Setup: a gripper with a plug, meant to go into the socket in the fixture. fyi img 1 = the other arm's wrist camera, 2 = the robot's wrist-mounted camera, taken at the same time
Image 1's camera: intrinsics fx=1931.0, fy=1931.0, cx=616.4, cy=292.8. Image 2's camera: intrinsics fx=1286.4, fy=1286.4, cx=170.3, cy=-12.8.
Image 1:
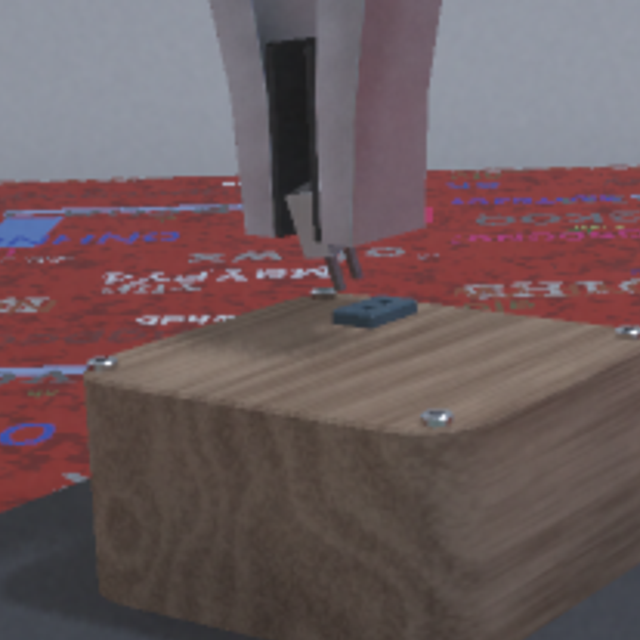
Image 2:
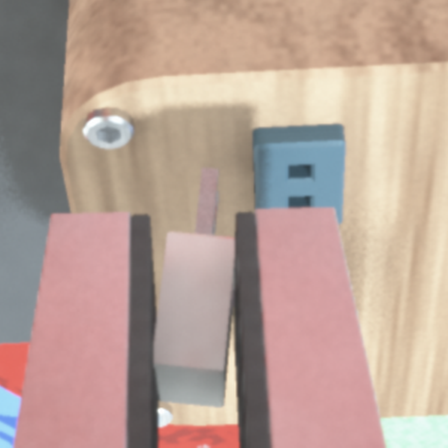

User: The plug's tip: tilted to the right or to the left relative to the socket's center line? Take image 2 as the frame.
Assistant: right
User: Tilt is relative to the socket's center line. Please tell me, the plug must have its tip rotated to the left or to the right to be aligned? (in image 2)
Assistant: To the left.
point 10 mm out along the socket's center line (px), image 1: [372, 248]
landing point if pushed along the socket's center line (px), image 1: [349, 294]
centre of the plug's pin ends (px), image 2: [210, 182]
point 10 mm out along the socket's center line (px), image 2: [308, 277]
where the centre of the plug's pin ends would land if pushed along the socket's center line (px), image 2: [210, 166]
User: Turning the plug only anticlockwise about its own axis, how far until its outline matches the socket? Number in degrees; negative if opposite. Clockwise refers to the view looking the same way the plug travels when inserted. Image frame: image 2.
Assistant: +2
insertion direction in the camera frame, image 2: [-0.01, -0.70, 0.71]
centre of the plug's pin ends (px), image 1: [349, 284]
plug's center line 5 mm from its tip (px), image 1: [341, 258]
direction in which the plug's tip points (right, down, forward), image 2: [0.11, -0.84, 0.53]
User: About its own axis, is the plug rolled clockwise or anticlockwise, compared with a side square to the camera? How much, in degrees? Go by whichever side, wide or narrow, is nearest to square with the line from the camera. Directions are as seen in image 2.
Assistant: anticlockwise, 3°
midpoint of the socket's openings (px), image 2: [299, 189]
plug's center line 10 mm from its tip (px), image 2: [200, 283]
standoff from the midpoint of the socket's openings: 2 mm
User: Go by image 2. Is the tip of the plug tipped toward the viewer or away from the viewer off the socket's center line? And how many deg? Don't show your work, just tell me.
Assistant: toward, 13°
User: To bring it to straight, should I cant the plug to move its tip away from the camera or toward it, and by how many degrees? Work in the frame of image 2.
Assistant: Tip away from the camera, 13°
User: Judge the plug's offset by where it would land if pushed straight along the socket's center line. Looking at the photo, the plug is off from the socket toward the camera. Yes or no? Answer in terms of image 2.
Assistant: Yes
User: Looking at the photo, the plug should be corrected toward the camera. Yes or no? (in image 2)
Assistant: No
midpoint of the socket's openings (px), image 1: [374, 304]
